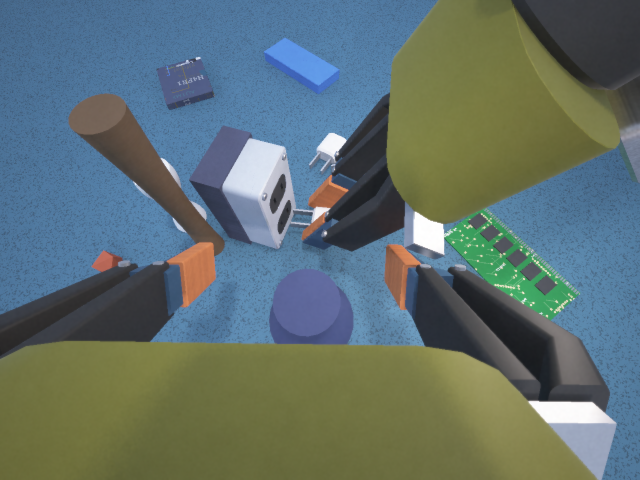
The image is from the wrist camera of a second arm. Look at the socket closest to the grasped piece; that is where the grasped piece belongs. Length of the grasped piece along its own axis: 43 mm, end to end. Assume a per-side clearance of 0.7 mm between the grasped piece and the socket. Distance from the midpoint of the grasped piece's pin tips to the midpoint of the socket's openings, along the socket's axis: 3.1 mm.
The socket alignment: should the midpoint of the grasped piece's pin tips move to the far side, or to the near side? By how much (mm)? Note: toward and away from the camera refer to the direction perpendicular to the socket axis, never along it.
Hard to tell from this view: somewhere between 20.0 mm to the near side and 8.0 mm to the near side. I'd look again from closer, or from another side.

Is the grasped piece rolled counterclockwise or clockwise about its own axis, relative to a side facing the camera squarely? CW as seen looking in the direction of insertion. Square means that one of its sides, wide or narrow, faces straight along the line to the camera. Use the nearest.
Clockwise

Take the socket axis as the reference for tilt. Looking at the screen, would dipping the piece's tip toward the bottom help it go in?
No

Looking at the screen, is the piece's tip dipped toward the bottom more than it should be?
Yes

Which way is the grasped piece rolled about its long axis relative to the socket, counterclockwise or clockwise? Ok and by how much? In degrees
Can't tell exactly from this view: somewhere between 7 degrees clockwise and 21 degrees counterclockwise. A closer look or another angle would help.

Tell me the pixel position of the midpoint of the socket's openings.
[284, 217]

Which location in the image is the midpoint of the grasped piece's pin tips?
[291, 217]

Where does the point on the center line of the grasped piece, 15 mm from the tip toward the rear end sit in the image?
[309, 219]

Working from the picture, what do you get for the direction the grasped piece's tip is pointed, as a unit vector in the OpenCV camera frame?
[-0.99, -0.11, 0.09]

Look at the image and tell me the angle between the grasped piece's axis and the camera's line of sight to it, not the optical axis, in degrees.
79 degrees

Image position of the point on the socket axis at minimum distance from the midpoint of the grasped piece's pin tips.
[288, 218]

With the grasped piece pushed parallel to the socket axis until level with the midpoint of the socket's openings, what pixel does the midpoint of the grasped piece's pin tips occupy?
[288, 216]

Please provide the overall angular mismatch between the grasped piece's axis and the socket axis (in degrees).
11 degrees

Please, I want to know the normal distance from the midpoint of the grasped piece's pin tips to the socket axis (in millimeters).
10.0 mm
